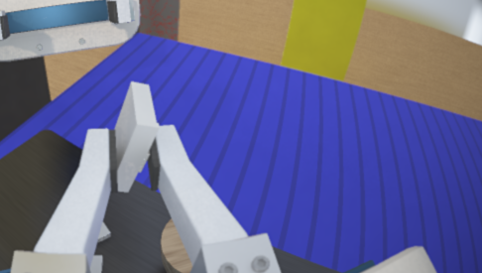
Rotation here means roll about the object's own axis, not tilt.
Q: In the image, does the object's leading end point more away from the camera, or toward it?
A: away
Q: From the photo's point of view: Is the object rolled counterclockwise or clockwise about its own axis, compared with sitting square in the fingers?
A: clockwise
